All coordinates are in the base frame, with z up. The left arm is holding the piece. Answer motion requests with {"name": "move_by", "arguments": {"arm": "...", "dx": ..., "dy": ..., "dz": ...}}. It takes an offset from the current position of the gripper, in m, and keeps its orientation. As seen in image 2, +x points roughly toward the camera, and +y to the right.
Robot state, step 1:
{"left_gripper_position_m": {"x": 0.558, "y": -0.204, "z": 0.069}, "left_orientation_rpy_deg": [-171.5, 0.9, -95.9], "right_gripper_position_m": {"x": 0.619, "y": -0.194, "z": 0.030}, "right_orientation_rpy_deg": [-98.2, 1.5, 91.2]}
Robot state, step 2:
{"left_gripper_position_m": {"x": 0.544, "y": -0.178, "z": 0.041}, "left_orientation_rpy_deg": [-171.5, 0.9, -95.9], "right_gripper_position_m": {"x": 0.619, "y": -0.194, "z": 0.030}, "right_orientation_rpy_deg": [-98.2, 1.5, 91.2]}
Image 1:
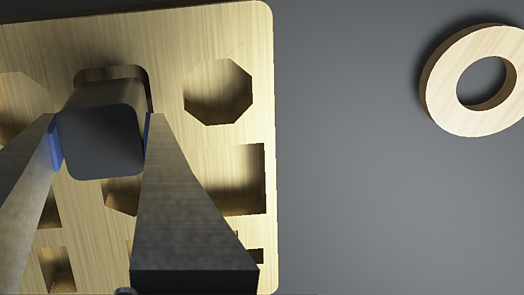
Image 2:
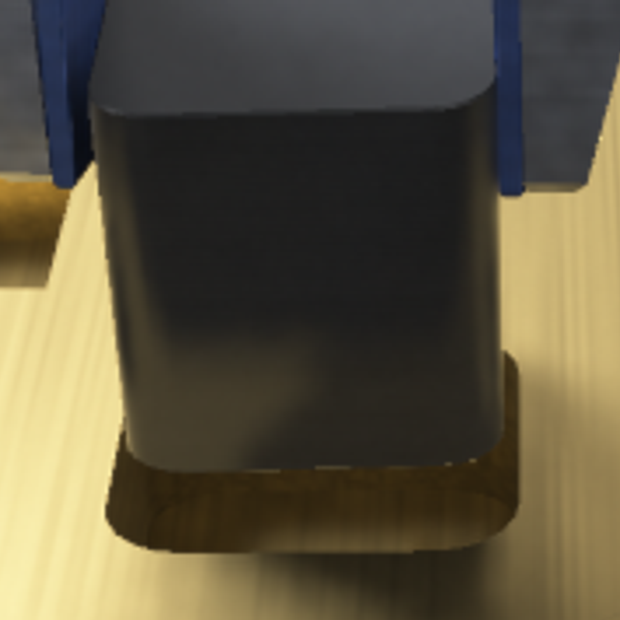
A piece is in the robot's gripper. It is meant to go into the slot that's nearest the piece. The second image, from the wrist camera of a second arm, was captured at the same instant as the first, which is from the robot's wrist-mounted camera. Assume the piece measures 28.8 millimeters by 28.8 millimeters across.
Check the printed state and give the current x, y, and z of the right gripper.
{"x": 0.619, "y": -0.194, "z": 0.030}
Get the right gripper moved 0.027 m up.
{"name": "move_by", "arguments": {"arm": "right", "dx": 0.000, "dy": 0.000, "dz": 0.027}}
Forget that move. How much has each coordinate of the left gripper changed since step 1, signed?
{"x": -0.014, "y": 0.026, "z": -0.028}
